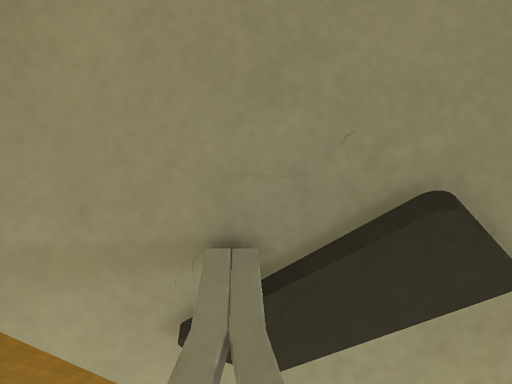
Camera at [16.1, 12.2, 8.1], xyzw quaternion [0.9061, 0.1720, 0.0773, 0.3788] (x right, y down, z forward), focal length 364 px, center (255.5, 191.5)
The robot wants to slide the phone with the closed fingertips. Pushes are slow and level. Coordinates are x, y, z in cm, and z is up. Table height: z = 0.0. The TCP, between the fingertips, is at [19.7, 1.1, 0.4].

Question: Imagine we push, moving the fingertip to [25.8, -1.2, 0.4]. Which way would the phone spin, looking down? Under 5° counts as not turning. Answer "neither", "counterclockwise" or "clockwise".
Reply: neither

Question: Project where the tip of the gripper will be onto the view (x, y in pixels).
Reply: [340, 315]

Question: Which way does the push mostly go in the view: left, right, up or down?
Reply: right

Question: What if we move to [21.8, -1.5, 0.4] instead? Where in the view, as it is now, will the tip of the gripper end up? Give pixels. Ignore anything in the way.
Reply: [258, 302]

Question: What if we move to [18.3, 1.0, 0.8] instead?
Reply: [195, 265]
